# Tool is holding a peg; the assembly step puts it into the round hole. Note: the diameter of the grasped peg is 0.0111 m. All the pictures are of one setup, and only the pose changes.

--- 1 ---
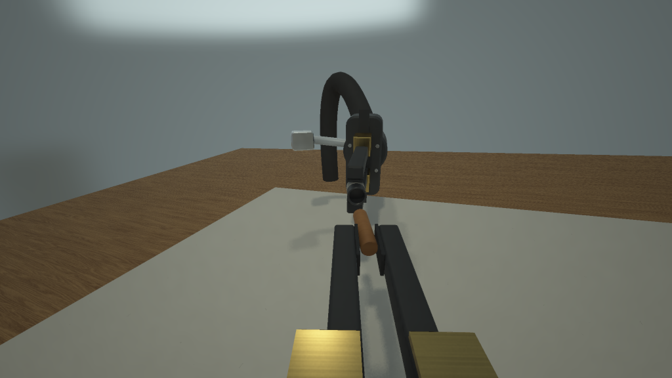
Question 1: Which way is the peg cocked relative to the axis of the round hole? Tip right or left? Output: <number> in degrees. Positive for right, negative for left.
-3
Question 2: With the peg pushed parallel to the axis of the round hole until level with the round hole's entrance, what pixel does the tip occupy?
(356, 198)

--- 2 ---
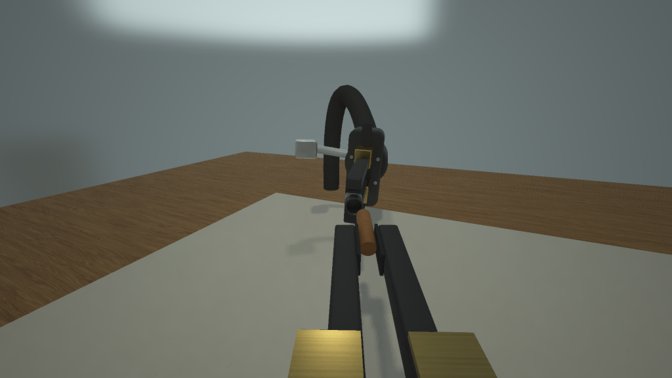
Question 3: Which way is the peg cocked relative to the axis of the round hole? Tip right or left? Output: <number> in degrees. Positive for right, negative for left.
0
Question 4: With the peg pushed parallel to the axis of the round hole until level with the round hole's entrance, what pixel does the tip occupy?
(360, 198)

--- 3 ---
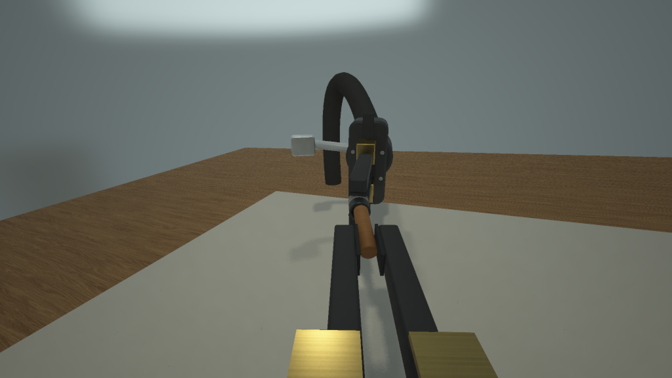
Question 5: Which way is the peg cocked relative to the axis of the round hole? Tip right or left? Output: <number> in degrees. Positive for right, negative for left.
-1
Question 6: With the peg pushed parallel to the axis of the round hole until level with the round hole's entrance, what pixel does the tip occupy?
(360, 206)

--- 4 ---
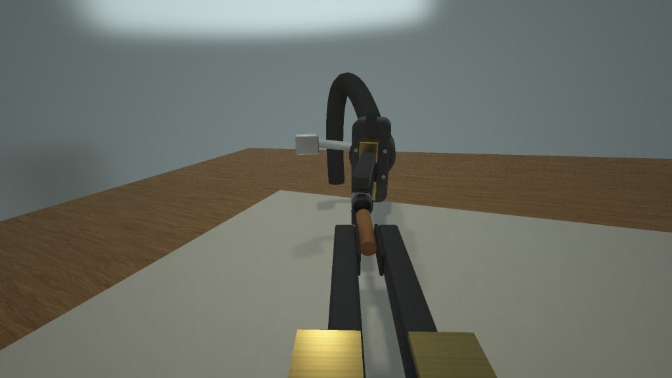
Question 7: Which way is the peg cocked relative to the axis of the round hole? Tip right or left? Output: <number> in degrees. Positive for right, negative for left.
0
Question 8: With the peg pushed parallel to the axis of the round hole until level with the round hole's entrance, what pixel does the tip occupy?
(362, 208)
